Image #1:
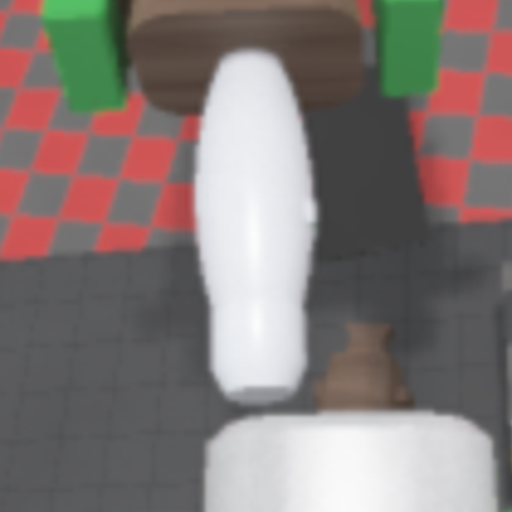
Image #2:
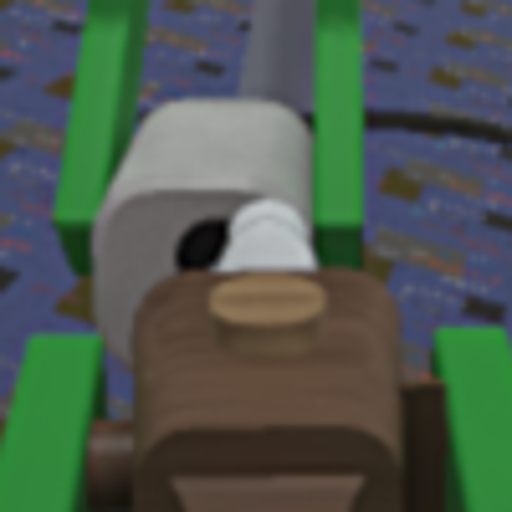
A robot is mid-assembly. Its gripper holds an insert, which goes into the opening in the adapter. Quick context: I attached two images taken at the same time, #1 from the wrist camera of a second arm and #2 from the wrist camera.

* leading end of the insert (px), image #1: (260, 394)
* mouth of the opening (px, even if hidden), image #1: (329, 435)
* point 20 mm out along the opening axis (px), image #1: (329, 252)
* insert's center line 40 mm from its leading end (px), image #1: (249, 49)
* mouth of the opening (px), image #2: (216, 258)
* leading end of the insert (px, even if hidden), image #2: (267, 228)
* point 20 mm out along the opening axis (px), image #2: (200, 331)
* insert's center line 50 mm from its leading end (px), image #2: (268, 456)
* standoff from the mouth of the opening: 3 mm
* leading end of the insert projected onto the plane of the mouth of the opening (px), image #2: (268, 219)
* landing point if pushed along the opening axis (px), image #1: (259, 424)
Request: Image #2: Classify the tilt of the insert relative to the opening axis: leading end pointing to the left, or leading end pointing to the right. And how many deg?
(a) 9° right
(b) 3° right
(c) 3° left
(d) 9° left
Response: c
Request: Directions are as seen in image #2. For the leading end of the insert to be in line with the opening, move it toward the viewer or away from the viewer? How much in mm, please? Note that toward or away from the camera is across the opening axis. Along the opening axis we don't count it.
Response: away, 6 mm
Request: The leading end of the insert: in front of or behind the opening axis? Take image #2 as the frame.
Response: in front
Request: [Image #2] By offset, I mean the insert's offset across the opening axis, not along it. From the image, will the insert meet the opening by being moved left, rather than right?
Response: Yes
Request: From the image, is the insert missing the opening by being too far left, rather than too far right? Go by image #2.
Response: No
